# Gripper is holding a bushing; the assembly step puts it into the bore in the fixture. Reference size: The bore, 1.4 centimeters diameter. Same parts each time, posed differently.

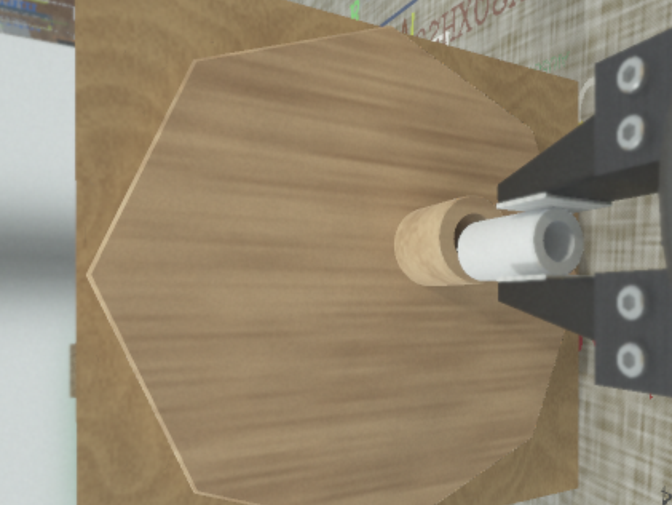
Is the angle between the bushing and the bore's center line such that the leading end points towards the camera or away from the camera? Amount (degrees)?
0°
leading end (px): (482, 251)

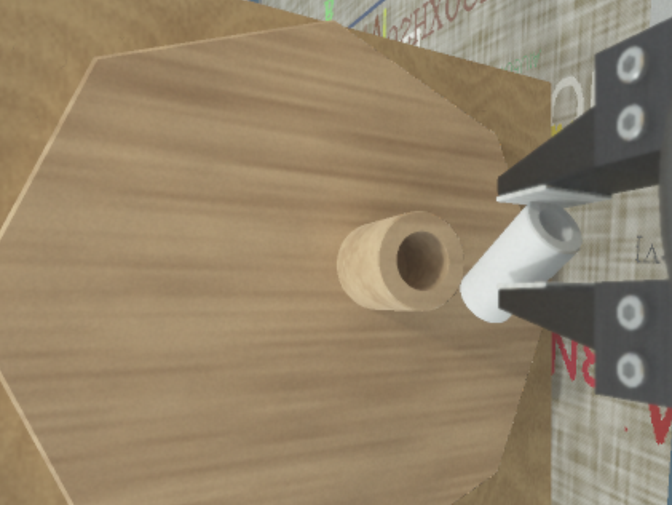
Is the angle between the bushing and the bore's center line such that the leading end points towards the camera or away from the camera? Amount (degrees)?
towards, 5°
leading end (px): (486, 297)

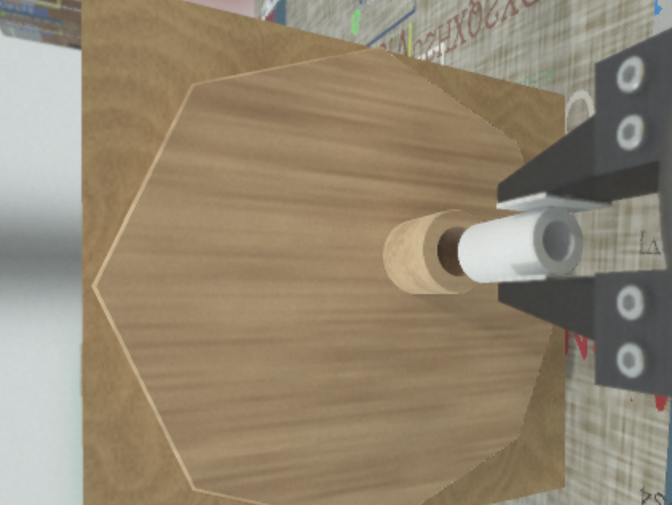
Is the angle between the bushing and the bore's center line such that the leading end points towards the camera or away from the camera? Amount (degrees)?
0°
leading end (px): (483, 253)

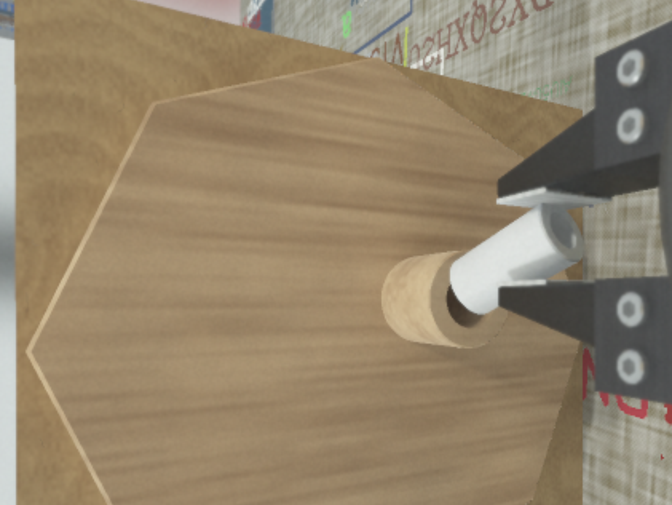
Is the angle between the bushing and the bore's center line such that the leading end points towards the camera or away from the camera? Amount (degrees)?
towards, 15°
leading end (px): (472, 286)
